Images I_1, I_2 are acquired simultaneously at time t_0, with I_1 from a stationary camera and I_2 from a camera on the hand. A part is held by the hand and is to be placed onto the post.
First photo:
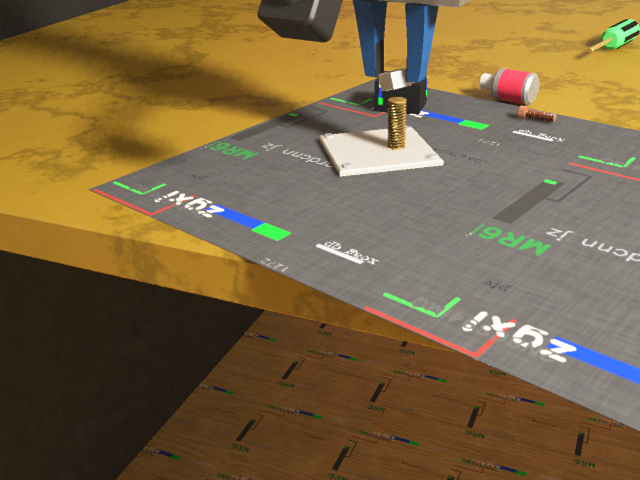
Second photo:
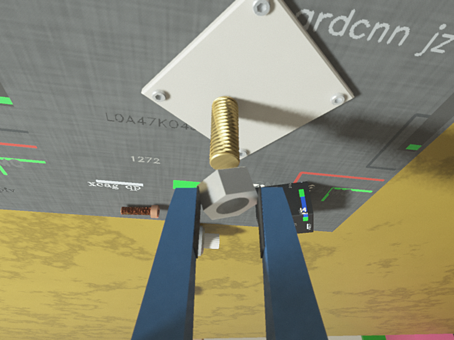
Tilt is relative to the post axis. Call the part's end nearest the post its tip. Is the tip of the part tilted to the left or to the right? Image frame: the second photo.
The tip is tilted to the left.
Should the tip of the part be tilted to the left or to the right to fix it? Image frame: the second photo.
The tip should be tilted to the right.
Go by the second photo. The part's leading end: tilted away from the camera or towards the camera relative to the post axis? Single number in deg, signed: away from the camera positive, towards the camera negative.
-5
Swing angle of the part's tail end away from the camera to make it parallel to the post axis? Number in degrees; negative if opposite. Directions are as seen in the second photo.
-5
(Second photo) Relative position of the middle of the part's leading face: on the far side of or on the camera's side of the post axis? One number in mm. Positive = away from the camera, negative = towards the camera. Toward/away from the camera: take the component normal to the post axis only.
1.1
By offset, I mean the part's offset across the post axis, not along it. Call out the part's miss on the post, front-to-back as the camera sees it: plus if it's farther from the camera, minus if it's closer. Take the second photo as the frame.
+1.1 mm
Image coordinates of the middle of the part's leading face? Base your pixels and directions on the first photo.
[398, 87]
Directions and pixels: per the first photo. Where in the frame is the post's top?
[397, 99]
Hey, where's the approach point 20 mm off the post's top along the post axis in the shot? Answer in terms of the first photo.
[397, 68]
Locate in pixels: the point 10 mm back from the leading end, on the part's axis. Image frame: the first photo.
[394, 71]
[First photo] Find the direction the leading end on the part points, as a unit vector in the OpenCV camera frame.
[0.23, 0.94, 0.25]
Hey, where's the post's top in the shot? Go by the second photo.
[224, 163]
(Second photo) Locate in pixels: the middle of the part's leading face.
[224, 181]
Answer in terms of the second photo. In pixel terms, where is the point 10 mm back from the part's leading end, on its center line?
[232, 205]
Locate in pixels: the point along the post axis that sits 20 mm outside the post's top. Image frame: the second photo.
[224, 210]
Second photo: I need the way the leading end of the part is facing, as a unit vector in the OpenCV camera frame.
[-0.29, -0.83, 0.48]
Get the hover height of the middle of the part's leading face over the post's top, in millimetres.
7.7 mm
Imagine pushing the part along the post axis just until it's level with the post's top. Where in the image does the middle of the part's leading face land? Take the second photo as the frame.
[224, 165]
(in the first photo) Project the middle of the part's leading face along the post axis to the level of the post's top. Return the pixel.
[397, 99]
